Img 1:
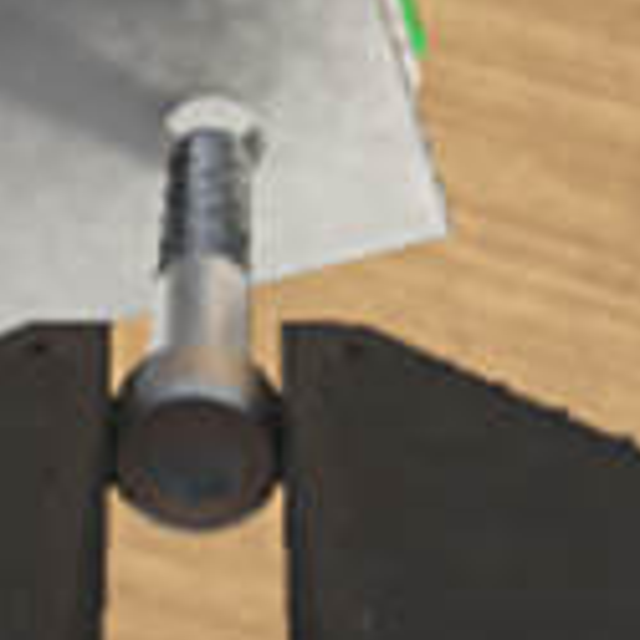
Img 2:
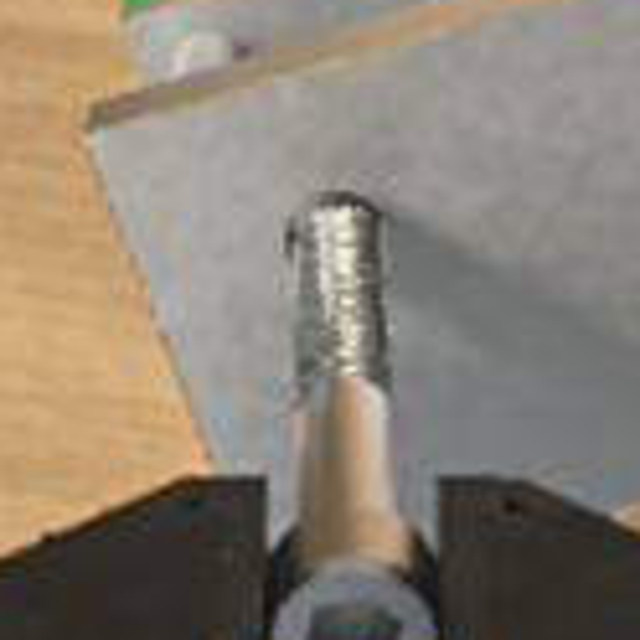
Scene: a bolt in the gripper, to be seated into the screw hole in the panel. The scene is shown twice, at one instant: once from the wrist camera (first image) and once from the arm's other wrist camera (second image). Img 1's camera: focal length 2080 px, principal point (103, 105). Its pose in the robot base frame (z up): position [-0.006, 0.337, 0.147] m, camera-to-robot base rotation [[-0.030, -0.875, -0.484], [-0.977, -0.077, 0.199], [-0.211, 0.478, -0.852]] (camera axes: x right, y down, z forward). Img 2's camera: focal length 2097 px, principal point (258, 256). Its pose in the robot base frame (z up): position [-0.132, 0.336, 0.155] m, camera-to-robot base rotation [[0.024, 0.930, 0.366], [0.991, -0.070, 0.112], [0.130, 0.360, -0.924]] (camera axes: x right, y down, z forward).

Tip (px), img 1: (209, 163)
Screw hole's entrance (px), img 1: (211, 143)
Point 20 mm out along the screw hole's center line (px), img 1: (213, 289)
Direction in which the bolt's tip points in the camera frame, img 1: [0.07, -0.35, 0.93]
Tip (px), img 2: (339, 242)
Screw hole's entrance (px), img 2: (337, 239)
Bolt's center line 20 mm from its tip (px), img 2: (345, 406)
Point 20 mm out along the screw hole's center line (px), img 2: (334, 374)
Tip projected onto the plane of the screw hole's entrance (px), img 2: (339, 231)
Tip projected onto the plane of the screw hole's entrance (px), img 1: (209, 151)

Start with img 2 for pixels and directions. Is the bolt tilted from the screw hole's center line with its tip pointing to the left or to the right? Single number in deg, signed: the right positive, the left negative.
-1

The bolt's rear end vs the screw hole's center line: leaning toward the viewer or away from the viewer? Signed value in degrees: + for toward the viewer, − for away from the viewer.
-5

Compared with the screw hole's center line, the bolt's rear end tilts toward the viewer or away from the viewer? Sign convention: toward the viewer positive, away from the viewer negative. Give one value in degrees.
-5
